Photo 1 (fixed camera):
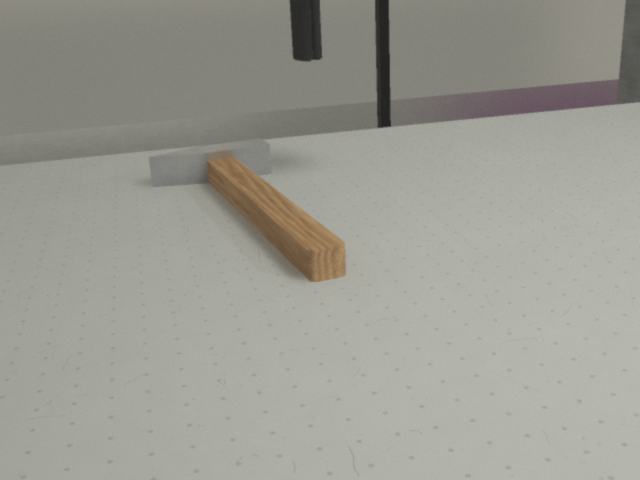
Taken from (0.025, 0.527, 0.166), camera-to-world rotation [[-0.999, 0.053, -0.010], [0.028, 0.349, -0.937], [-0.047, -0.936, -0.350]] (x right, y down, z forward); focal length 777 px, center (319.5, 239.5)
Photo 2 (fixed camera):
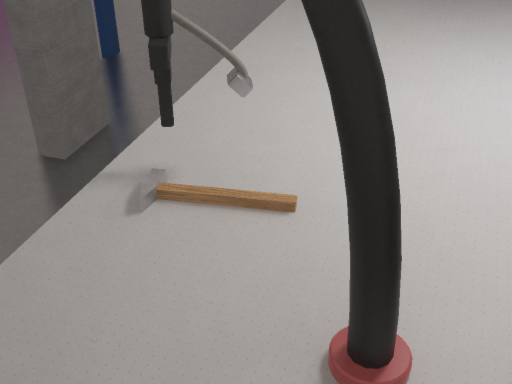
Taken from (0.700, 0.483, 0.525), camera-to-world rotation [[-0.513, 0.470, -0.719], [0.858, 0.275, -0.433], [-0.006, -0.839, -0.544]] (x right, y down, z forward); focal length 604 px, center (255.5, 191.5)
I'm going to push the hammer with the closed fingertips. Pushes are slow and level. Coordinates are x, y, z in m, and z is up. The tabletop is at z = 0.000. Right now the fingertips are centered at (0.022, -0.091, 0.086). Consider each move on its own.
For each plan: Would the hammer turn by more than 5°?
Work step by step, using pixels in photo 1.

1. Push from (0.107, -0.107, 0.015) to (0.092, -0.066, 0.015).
Center of mass: (226, 167)
Path: (208, 149) to (222, 160)
The line of the push goes through the center of mass.
That leaves almost no lever to turn it.
Answer: No

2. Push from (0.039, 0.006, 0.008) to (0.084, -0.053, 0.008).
Center of mass: (226, 167)
Path: (289, 193) to (232, 173)
Looking along the push, its line passes 0.001 m right of the center of mass.
The fingertip meets that side 74° from head-on, so it slides along it, and the force ends up left of the center of mass.
That turns it clockwise.
Answer: Yes

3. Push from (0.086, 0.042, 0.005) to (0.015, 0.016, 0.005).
Center of mass: (226, 167)
Path: (218, 216) to (325, 199)
Looking along the push, its line passes 0.095 m right of the center of mass.
Pushing on the right turns it counterclockwise.
Answer: Yes

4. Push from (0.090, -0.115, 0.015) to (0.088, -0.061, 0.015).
Center of mass: (226, 167)
Path: (230, 146) to (227, 162)
Looking along the push, its line passes 0.001 m left of the center of mass.
That leaves almost no lever to turn it.
Answer: No

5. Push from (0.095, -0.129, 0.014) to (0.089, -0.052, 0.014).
Center of mass: (226, 167)
Path: (226, 143) to (224, 166)
Looking along the push, its line passes 0.001 m right of the center of mass.
That leaves almost no lever to turn it.
Answer: No
